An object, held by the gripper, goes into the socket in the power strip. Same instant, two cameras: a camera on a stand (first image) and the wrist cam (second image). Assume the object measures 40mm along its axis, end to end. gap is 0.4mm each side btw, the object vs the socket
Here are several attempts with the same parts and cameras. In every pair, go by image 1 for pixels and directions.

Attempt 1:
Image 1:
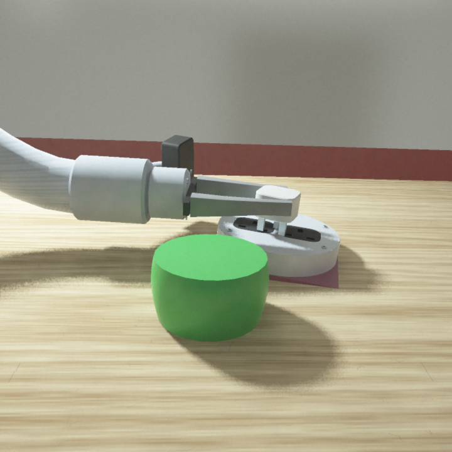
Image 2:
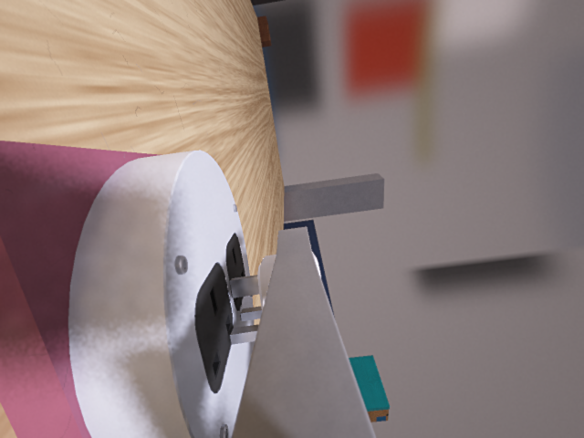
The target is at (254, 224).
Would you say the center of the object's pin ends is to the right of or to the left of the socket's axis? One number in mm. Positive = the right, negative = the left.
20.1
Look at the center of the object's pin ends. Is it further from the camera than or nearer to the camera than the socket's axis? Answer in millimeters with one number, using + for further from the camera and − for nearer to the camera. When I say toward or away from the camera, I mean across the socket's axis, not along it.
-8.0
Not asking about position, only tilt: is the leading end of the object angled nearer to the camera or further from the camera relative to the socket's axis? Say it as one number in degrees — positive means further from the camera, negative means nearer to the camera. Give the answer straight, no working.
-0.1
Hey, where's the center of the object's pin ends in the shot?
(273, 229)
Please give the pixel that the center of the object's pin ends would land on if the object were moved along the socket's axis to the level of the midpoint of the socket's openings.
(273, 230)
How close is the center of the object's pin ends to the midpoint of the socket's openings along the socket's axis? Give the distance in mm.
1.1 mm

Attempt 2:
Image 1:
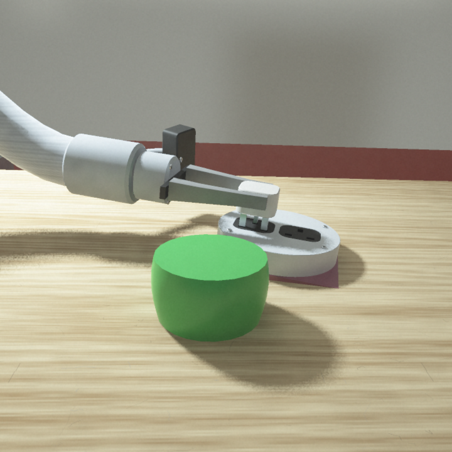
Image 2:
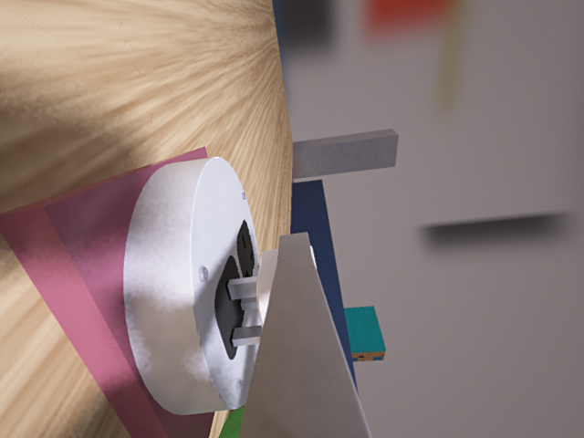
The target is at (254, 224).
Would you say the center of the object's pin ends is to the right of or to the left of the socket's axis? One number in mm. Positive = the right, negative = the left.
0.0
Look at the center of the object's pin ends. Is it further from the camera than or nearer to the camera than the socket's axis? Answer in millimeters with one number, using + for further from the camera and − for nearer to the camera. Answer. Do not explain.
0.0
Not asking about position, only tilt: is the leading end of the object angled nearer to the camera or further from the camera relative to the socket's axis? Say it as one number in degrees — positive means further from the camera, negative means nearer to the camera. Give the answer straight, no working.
0.0
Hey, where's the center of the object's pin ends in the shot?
(254, 224)
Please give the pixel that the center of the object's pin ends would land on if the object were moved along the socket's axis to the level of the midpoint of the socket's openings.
(254, 224)
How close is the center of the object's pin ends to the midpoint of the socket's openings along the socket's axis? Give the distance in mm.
0.4 mm
